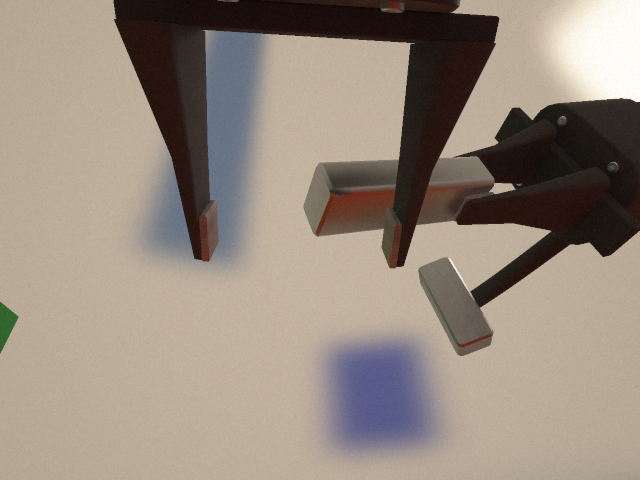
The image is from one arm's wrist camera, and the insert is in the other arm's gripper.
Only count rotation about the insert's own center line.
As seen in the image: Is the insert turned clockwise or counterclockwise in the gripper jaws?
Clockwise
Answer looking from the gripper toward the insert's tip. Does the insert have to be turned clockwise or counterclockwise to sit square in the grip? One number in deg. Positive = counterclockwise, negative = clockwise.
-3
